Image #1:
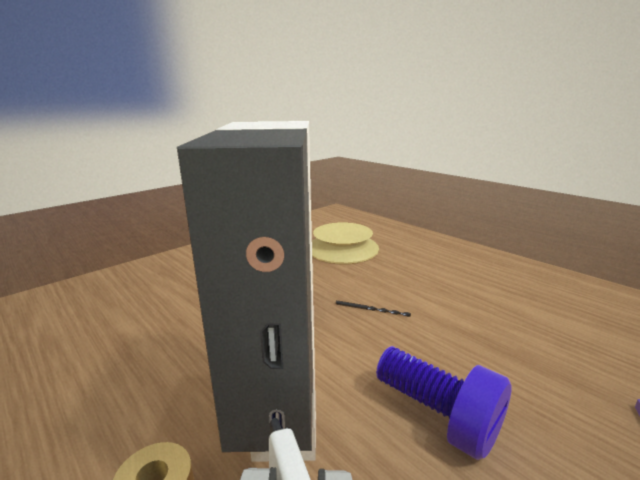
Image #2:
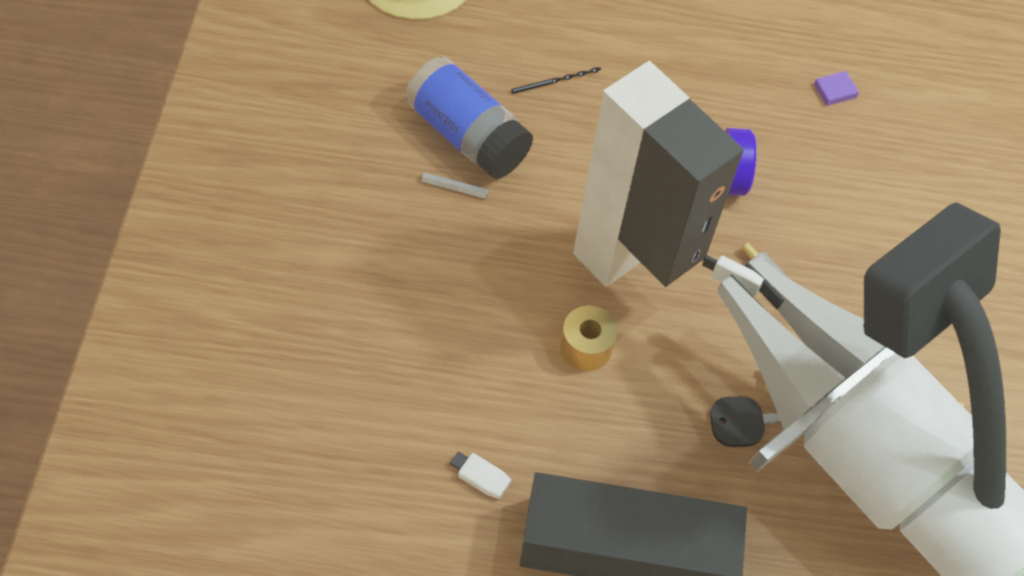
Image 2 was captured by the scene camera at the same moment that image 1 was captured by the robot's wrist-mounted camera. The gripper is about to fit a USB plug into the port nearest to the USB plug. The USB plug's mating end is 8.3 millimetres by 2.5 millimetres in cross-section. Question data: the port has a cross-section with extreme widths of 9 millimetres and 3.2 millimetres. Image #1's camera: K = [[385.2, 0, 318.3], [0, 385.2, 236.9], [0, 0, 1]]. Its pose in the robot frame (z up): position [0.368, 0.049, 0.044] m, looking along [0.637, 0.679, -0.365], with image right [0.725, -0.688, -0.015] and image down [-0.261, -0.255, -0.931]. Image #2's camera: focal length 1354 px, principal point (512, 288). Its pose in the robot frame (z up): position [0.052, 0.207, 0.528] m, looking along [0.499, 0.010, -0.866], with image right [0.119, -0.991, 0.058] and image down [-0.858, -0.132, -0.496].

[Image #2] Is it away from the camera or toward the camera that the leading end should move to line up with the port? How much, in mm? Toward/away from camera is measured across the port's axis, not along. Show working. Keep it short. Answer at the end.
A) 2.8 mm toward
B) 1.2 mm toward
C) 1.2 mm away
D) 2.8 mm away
Image #2: leading end at (703, 259), port at (696, 256)
Image #1: leading end at (274, 428), port at (277, 422)
Let g be the gap along the axis, d the offset away from image #2's camera, and s the offset downward in image #2
s ≈ -1.3 mm
In image #2 it looks 4.1 mm out along the axis: 0.96 g + 0.28 d = 4.1
In image #1 it looks -0.7 mm across the axis (right is positive): 0.61 d - 0.79 s = -0.7
Solving: g = 5.1 mm, d = -2.8 mm
So: D
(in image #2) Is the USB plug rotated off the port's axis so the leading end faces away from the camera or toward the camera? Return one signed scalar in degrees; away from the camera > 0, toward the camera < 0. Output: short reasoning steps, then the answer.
If it were straight, the USB plug would be seen about 74° from end-on
It's seen about 84° from end-on
Its rear end leans 84 - 74 = 10° away from the camera, so its leading end points toward the camera
So: -10
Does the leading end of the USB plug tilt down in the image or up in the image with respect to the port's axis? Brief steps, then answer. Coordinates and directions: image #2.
Leading end at (703, 259)
30 mm back along its center line: (757, 286)
If it were straight, that would be at (745, 301)
The difference has a component of 18.7 px up in the image
At about 2.03 px/mm, that's 18.7 / 2.03 = 9.2 mm
Its rear end leans asin(9.2 / 30) = 18° that way, so its leading end points down in the image
So: down
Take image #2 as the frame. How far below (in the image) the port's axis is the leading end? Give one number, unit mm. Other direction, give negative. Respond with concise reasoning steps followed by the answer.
Leading end at (703, 259), port at (696, 256)
Gap along the axis ≈ 5.1 mm
Pushed straight in, it lands at (696, 253)
Its miss has a component of 2.6 px up in the image
Scale that way ≈ 1.99 px/mm
Offset = 2.6 / 1.99 = 1.3 mm
So: -1.3
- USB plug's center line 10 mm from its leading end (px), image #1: (283, 457)
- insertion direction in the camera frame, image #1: [0.00, -0.36, 0.93]
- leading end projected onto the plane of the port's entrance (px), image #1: (275, 414)
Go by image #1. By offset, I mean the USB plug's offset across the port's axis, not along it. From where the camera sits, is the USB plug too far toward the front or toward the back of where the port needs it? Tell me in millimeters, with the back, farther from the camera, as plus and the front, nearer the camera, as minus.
-3.1 mm
